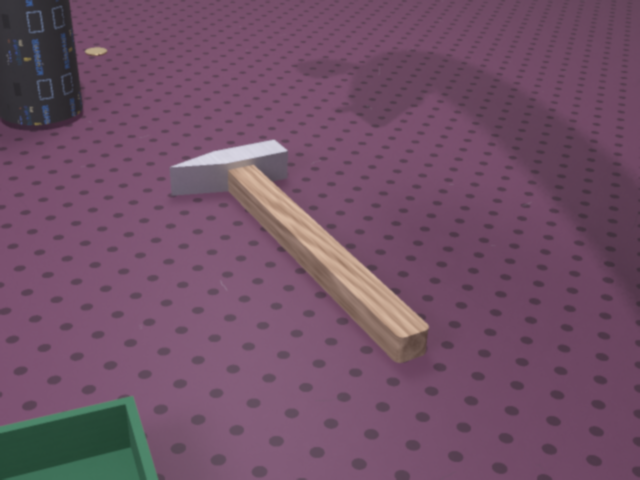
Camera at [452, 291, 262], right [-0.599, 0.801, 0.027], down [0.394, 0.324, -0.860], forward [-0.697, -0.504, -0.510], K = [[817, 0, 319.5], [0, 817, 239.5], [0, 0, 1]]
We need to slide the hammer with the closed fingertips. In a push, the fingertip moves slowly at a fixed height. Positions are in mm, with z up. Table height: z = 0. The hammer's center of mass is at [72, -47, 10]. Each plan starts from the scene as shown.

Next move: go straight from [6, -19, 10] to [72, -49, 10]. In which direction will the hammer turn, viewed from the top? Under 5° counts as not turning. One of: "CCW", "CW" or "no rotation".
no rotation

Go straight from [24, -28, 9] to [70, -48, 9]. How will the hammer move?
It slides along with almost no turn.

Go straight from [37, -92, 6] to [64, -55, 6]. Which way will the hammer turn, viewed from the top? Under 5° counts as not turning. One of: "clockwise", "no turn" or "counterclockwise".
no turn

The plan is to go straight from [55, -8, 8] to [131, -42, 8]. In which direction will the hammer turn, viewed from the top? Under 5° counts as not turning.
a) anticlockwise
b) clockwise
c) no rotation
b

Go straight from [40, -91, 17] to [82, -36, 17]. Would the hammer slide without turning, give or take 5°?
Yes

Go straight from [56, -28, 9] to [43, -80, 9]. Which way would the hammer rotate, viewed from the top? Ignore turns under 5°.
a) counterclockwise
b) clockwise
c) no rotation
a

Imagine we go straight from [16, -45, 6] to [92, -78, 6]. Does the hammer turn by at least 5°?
Yes

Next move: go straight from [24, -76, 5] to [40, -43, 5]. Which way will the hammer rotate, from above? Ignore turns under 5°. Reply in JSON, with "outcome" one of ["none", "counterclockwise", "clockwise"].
{"outcome": "clockwise"}
